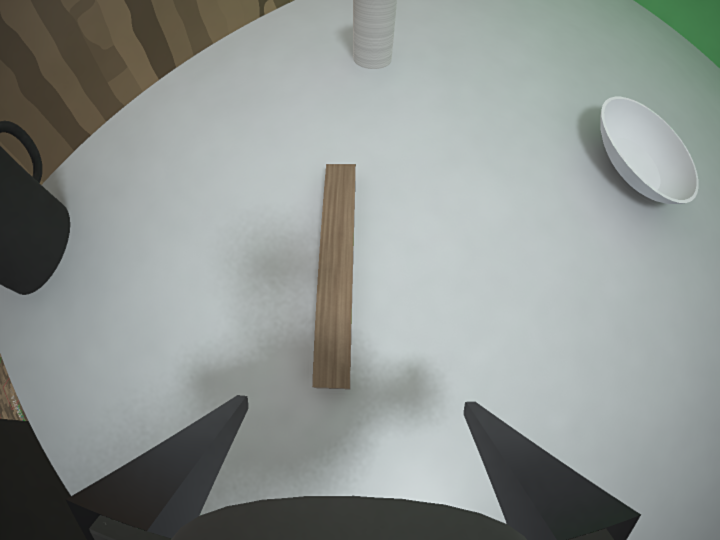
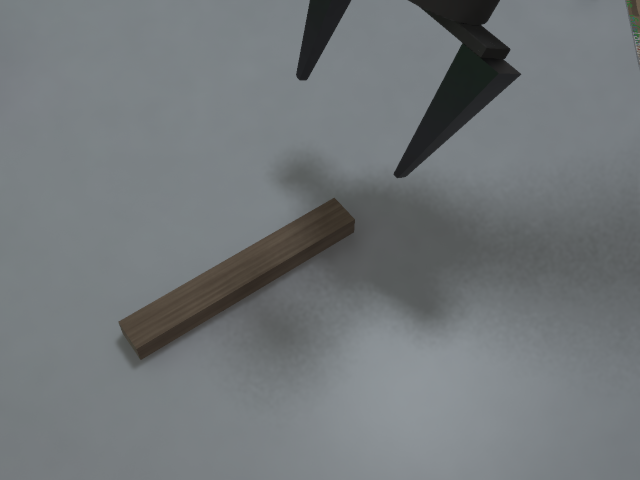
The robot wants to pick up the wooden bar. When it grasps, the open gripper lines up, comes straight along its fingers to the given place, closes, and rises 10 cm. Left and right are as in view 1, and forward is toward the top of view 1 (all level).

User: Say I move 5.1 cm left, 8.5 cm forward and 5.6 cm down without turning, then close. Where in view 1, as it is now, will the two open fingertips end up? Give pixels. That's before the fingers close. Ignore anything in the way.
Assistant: [208, 259] and [342, 262]

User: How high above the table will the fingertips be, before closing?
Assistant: 1.0 cm

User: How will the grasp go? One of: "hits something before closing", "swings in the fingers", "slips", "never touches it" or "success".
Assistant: hits something before closing
